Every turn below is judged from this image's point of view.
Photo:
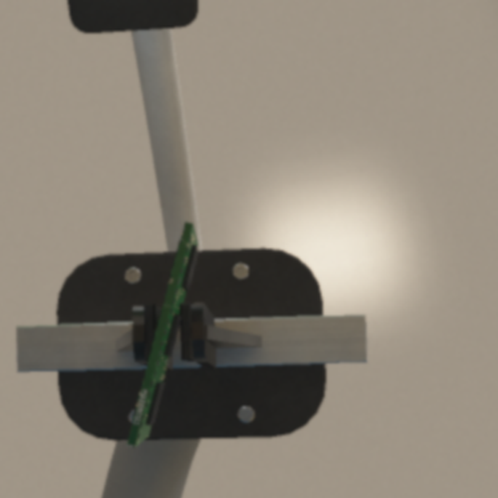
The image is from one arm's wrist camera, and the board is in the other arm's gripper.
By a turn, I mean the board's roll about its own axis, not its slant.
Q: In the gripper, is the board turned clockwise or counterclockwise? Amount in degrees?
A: 16 deg clockwise
